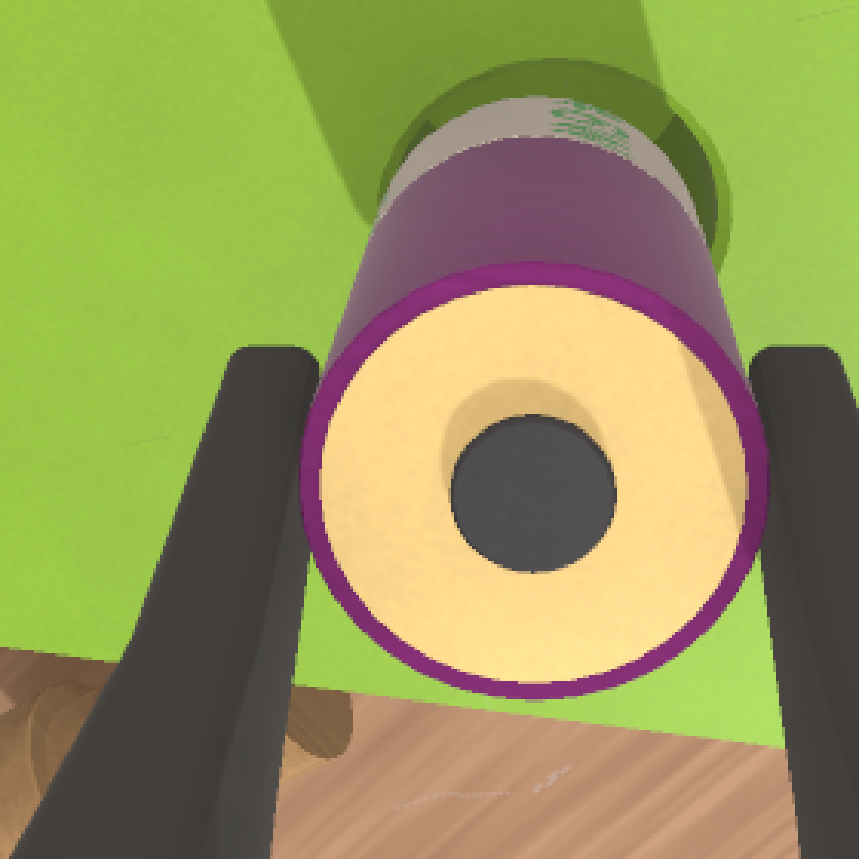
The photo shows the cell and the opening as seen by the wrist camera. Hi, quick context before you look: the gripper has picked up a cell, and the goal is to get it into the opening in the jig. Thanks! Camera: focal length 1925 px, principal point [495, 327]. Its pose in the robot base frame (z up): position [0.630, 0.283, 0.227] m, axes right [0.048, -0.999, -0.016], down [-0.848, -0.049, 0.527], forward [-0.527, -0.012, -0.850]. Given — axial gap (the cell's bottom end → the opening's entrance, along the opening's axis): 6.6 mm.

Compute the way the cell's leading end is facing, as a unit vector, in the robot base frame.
[-0.25, -0.02, -0.97]
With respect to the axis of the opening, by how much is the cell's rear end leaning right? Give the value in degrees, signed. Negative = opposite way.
0
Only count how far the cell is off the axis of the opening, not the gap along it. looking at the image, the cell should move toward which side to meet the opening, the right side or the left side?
the right side
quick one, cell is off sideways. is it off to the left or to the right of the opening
to the left
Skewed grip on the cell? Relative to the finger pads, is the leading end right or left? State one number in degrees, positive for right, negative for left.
0
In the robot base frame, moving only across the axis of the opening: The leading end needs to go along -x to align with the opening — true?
no
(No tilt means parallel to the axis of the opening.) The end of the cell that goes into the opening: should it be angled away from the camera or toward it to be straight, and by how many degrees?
Toward the camera, 15°
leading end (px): [537, 259]
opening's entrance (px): [554, 222]
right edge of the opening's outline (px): [718, 220]
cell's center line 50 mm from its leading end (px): [534, 435]
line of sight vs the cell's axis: 15°
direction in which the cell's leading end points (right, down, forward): [0.02, -0.30, 0.95]
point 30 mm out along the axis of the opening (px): [557, 384]
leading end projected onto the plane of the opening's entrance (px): [536, 227]
